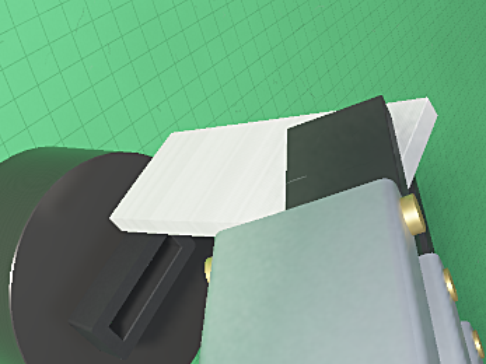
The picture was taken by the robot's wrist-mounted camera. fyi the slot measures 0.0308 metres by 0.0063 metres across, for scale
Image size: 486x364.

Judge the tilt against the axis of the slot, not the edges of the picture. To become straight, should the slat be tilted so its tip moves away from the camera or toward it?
It should be tilted so its tip moves toward the camera.

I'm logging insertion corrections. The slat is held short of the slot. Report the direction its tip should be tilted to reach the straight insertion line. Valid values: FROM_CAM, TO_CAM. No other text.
TO_CAM

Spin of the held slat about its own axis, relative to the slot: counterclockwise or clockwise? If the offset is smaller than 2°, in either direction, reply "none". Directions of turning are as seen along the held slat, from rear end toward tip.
none

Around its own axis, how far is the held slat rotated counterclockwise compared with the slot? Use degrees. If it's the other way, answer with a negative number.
0.0
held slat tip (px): [146, 180]
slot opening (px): [146, 285]
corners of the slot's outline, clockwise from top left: [169, 233], [181, 247], [124, 339], [109, 326]
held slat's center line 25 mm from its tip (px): [212, 177]
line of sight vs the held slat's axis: 35.6°
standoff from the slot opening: 3.1 mm
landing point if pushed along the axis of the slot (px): [138, 179]
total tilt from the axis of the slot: 7.7°
